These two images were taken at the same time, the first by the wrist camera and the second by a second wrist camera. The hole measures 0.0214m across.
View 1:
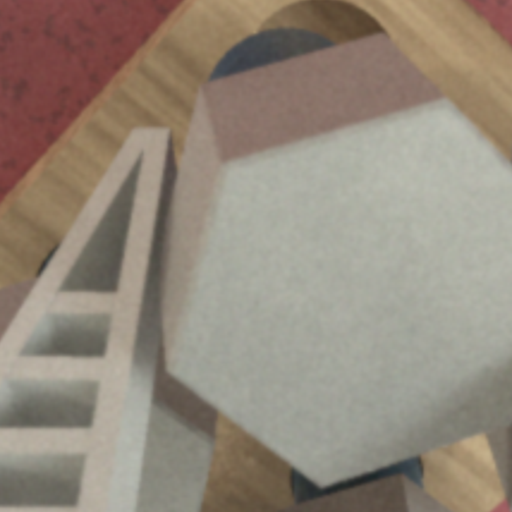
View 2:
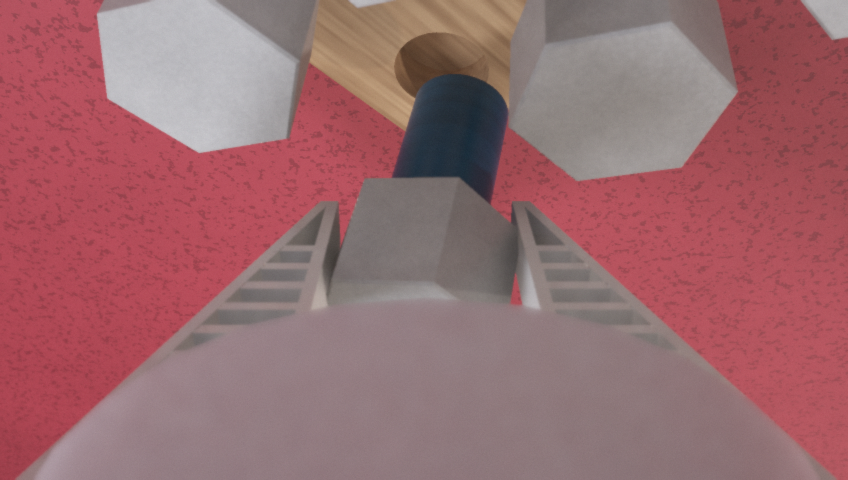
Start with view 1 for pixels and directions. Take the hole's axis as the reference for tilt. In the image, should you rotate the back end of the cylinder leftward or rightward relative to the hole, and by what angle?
Leftward, 7°

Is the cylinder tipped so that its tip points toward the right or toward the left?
Its tip points toward the left.

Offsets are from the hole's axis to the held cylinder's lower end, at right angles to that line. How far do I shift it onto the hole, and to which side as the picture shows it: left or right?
5 mm to the right
